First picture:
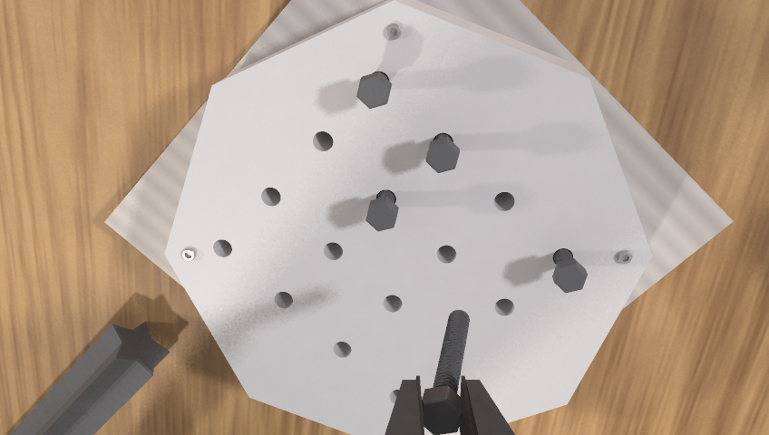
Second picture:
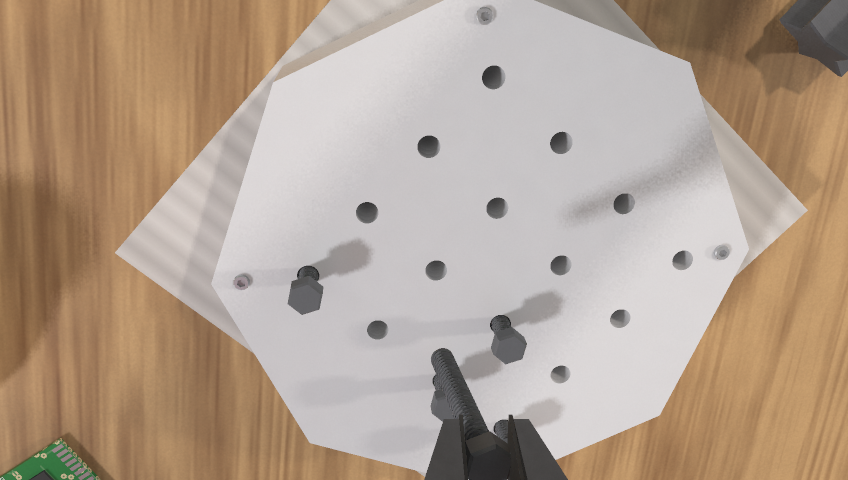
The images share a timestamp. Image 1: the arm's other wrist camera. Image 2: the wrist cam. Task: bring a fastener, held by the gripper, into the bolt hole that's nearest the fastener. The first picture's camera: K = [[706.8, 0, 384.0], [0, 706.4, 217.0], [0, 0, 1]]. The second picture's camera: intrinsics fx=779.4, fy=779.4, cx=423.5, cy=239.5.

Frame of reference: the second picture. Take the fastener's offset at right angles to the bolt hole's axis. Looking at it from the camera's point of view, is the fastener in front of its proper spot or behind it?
behind

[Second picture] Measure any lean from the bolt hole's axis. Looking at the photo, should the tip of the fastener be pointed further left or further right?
It should be pointed further right.

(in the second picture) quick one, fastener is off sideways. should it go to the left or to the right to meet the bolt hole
to the right

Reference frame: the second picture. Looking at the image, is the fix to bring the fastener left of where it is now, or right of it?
The fix is to bring it right.

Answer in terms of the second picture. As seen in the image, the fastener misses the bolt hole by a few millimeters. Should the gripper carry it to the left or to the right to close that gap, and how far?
To the right, 3.4 mm
